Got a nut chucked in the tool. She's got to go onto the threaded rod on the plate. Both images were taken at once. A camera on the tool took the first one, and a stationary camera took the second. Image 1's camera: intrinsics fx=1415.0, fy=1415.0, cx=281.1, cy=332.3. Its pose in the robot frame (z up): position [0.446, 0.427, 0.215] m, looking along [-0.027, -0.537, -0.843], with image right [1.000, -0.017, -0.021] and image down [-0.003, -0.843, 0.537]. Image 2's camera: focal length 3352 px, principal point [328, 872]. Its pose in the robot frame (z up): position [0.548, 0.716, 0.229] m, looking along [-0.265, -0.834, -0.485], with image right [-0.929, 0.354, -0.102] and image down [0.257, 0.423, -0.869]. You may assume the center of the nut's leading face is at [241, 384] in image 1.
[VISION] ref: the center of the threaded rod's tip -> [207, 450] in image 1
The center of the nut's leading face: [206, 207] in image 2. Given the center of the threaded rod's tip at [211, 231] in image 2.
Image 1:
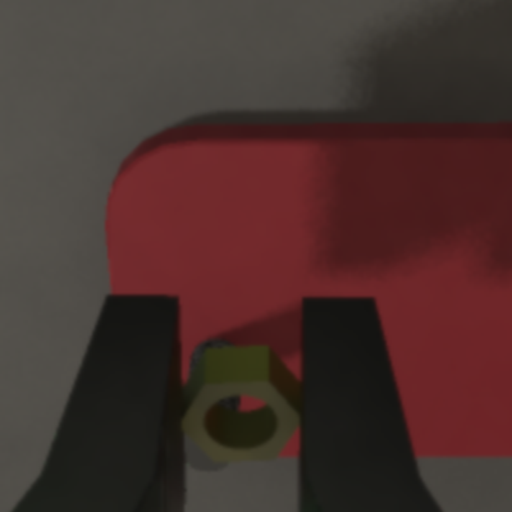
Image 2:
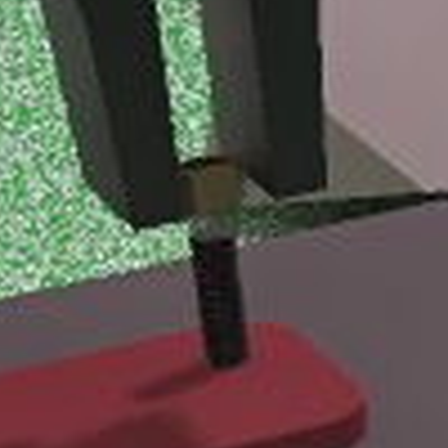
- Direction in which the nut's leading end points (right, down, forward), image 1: [0.00, -0.64, 0.77]
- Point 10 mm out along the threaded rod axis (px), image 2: [201, 150]
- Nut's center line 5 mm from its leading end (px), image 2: [198, 164]
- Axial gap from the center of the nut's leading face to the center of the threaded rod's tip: 7.4 mm
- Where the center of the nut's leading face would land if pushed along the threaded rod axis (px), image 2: [213, 268]
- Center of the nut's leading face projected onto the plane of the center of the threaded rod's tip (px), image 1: [245, 340]
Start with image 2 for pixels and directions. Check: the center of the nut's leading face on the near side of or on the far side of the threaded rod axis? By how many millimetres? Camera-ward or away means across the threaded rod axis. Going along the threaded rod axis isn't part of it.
13.8 mm to the near side
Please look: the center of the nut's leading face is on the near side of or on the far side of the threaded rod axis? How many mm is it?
13.8 mm to the near side
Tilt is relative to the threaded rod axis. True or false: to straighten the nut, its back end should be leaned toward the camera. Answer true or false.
true
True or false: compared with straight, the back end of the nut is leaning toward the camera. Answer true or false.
false
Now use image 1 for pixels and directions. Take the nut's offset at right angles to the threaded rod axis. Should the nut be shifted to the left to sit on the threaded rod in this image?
Yes
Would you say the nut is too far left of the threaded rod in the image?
No
